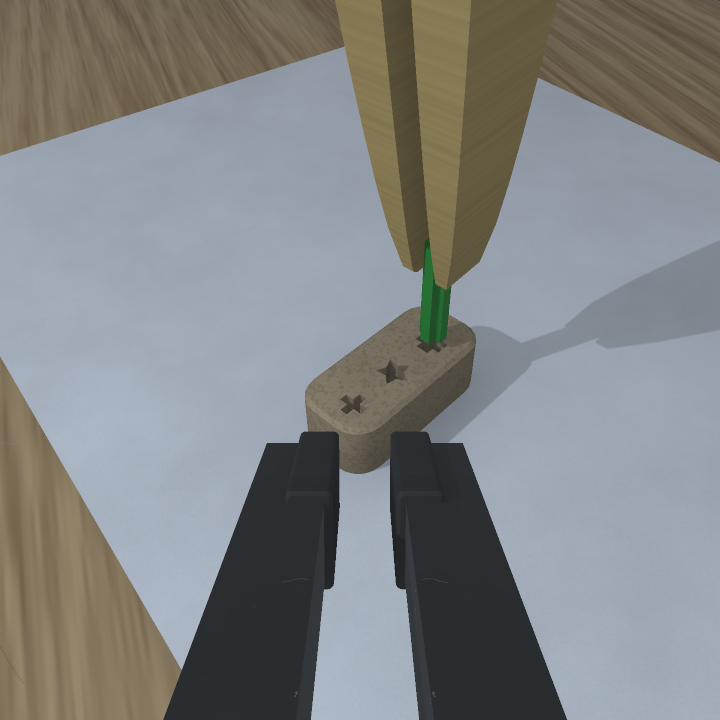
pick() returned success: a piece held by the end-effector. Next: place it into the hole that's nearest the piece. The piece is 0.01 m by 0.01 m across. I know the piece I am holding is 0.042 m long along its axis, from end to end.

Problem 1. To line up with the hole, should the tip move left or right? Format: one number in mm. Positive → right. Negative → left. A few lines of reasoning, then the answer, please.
Tip at (432,334), hole at (431,342)
Gap along the axis ≈ 4.4 mm
Pushed straight in, it lands at (432,343)
Its miss has a component of 0.9 px right
Scale that way ≈ 2.61 px/mm
Offset = 0.9 / 2.61 = 0.3 mm
Answer: -0.3

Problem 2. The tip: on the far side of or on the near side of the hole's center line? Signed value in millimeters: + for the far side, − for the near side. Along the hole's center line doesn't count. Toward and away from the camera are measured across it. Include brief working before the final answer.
Tip at (432,334), hole at (431,342)
Gap along the axis ≈ 4.4 mm
Pushed straight in, it lands at (432,343)
Its miss has a component of 1.1 px to the near side
Scale that way ≈ 1.79 px/mm
Offset = 1.1 / 1.79 = 0.6 mm
Answer: -0.6
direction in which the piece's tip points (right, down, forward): [0.01, 0.71, 0.71]
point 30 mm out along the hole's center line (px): (436,281)
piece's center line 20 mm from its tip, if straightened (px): (435,294)
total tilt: 0 degrees
